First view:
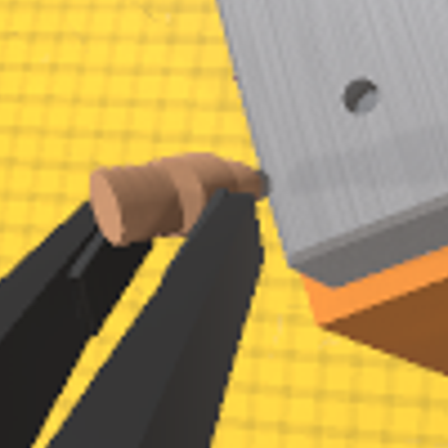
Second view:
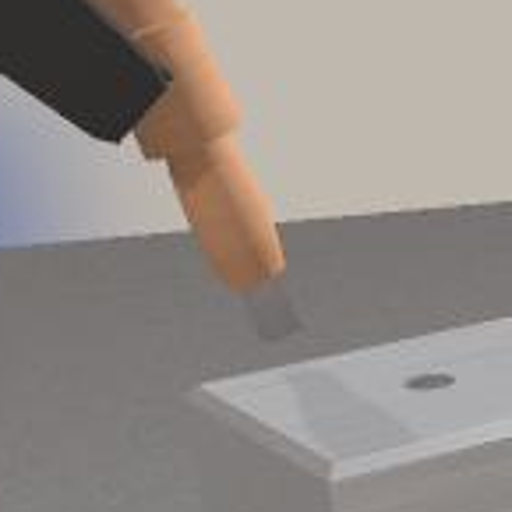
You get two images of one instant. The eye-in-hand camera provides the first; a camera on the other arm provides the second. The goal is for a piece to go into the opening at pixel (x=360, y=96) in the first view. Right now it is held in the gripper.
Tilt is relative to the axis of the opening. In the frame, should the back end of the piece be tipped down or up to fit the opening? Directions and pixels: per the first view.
up

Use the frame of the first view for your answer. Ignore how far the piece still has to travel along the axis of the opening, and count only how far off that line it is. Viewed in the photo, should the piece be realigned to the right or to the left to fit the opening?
Right

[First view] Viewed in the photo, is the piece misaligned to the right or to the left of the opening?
Left

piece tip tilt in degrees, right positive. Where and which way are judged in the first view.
-2.4

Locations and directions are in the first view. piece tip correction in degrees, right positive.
2.4

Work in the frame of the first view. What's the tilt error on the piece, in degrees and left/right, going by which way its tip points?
2.4° left

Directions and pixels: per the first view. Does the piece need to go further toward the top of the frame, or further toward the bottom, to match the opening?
Further toward the top

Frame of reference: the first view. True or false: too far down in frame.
True

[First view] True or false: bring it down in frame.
False
